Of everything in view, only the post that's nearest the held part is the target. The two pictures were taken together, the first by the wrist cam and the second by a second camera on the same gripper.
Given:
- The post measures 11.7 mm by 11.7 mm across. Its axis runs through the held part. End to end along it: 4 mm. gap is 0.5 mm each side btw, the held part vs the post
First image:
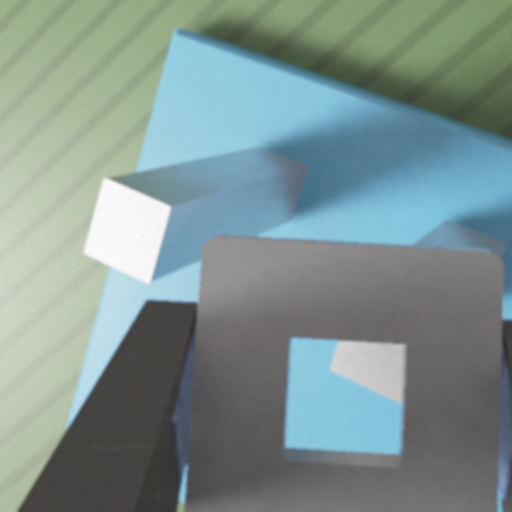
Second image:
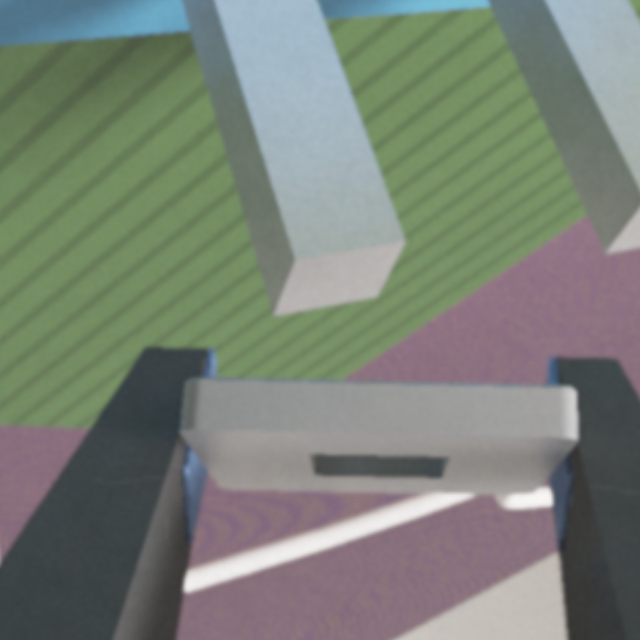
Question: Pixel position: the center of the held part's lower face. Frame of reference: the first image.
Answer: (345, 391)

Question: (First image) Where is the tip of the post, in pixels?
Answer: (383, 347)

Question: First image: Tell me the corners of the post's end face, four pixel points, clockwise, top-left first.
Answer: (355, 287), (438, 323), (411, 408), (330, 369)

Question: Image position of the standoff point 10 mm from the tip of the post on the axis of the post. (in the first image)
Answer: (357, 374)

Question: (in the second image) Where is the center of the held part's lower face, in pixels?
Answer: (380, 419)

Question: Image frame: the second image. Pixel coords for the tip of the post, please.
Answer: (338, 279)

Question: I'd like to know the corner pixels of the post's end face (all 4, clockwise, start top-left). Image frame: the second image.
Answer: (295, 260), (405, 241), (377, 296), (273, 316)

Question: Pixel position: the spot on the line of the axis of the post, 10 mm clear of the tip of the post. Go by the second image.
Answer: (367, 368)

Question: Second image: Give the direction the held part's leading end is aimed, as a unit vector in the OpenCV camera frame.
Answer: [0.01, -0.89, 0.46]

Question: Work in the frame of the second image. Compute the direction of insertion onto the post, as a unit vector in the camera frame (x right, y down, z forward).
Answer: [-0.33, -0.78, 0.53]

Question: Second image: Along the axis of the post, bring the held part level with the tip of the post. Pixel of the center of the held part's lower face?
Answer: (335, 279)

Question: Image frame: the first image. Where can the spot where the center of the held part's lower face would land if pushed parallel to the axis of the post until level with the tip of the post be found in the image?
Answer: (385, 348)

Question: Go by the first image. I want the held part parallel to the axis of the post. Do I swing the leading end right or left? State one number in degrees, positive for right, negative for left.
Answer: 20

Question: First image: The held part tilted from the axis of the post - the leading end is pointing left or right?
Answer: Left

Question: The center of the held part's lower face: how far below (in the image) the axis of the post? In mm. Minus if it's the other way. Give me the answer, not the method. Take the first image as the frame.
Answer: 0.1

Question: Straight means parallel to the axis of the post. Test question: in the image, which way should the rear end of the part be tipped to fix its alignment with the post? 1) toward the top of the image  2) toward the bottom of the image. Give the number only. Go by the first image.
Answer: 2

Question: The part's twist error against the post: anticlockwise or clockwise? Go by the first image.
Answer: The twist error is anticlockwise.

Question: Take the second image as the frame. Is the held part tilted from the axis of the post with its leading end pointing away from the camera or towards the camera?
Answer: Towards

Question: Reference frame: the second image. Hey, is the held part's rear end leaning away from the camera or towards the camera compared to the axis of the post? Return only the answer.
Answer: Away

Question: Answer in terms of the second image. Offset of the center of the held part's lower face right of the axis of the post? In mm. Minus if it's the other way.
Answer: -0.4
